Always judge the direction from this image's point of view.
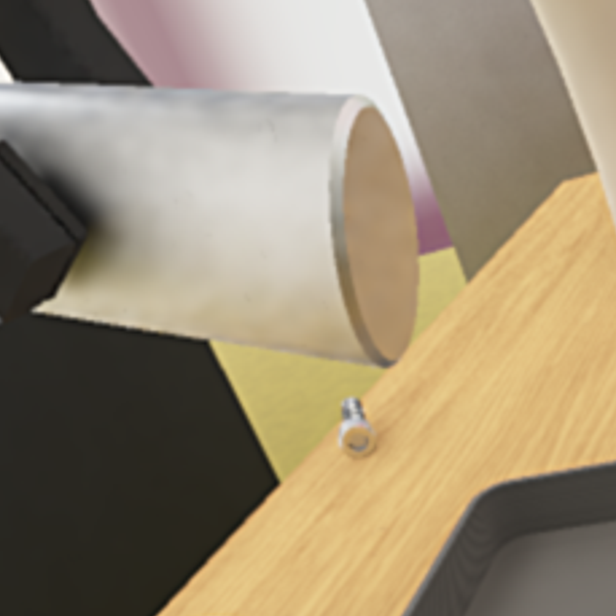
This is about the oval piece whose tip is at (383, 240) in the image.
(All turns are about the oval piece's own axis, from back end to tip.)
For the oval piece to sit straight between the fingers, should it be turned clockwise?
No
